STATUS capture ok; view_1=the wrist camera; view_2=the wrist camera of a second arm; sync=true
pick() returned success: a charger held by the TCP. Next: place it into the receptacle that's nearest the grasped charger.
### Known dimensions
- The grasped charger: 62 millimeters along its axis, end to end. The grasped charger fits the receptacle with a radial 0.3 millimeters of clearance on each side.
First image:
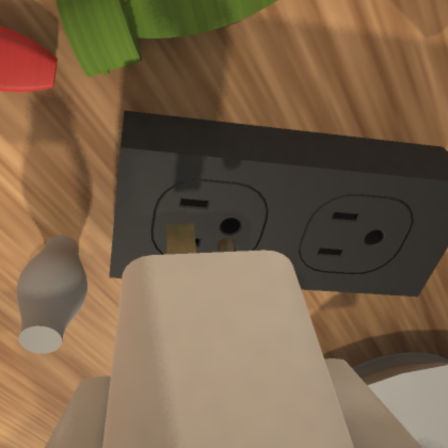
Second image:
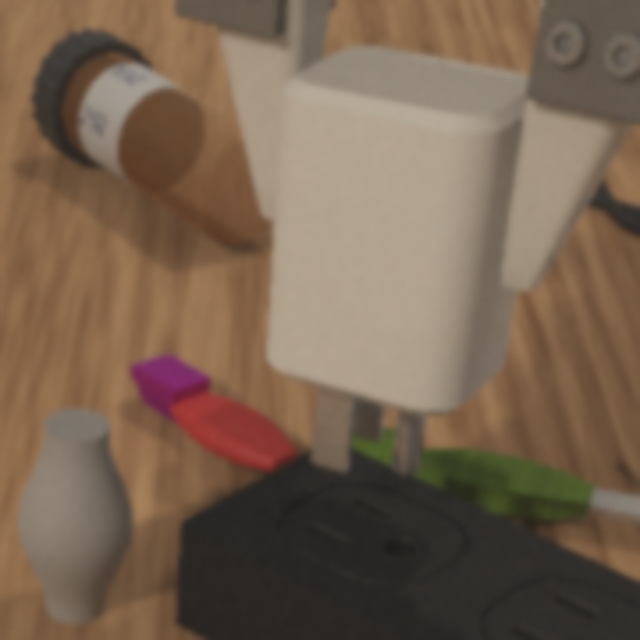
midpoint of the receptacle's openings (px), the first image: (209, 224)
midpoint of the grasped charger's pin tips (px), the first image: (202, 245)
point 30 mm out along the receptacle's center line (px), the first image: (225, 311)
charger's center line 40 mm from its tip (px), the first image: (217, 397)
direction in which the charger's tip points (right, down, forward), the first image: [-0.03, -0.55, 0.84]
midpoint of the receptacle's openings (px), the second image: (373, 532)
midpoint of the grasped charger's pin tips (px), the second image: (374, 460)
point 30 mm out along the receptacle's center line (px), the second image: (397, 371)
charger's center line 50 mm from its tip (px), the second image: (407, 160)
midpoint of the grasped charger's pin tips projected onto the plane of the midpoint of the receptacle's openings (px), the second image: (365, 519)
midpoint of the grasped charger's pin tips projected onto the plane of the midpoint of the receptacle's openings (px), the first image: (198, 216)
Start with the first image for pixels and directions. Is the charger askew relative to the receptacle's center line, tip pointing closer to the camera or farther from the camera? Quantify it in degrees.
farther, 1°
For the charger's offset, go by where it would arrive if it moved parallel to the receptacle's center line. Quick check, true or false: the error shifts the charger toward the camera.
True
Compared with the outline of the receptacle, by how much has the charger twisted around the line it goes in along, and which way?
Anticlockwise, 10°.
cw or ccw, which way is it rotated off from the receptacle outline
ccw
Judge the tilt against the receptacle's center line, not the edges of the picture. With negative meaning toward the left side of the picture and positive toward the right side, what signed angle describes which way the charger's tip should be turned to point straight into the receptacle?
-2°
